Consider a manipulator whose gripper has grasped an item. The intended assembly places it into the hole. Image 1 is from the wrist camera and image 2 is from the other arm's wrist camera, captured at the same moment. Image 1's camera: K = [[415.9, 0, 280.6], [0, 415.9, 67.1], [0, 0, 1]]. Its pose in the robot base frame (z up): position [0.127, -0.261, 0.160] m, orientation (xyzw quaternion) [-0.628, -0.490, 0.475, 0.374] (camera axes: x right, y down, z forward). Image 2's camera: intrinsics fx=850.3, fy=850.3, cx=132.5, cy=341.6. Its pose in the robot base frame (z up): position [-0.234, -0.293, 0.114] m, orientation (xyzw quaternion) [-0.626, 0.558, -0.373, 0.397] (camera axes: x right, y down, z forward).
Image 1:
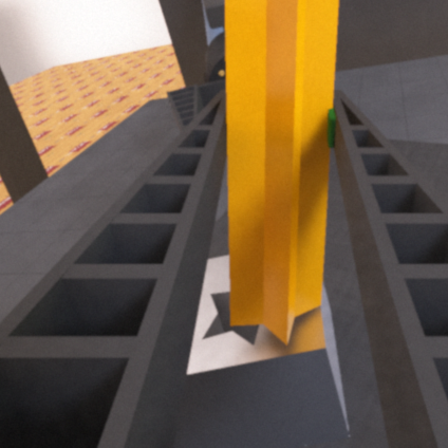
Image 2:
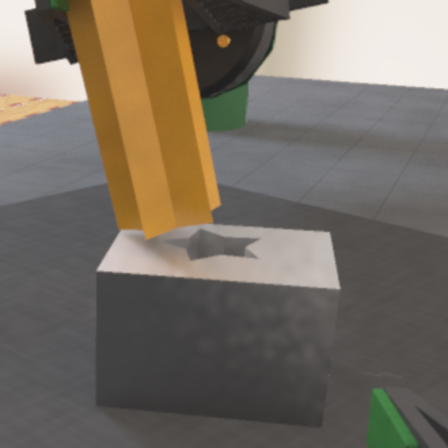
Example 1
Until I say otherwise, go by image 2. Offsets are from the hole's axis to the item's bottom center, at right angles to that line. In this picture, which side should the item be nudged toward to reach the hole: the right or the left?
It should be nudged toward the right.
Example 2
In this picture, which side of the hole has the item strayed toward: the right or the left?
It has strayed toward the left.
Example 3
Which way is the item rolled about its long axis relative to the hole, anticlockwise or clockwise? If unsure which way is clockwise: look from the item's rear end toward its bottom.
clockwise
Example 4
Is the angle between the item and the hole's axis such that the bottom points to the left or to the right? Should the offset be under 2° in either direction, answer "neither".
right
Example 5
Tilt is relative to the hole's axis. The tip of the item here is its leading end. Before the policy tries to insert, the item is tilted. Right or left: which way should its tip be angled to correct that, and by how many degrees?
Left, 14 degrees
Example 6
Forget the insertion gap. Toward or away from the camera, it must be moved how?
Toward the camera
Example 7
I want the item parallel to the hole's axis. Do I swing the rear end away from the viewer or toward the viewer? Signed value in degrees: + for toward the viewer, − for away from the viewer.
1
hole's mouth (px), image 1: (242, 308)
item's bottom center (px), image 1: (273, 302)
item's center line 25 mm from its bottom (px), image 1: (274, 241)
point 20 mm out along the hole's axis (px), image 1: (227, 263)
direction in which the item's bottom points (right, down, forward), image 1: [-0.02, 0.96, 0.27]
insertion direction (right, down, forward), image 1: [0.23, 0.94, 0.27]
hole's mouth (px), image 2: (213, 244)
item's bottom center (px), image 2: (172, 221)
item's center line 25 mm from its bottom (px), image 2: (154, 137)
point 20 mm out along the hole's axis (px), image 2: (217, 176)
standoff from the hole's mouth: 4.8 mm
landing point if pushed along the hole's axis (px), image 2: (171, 236)
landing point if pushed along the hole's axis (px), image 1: (276, 313)
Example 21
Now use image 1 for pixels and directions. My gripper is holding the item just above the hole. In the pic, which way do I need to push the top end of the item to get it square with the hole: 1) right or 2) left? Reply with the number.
2
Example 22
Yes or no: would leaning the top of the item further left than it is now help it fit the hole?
yes
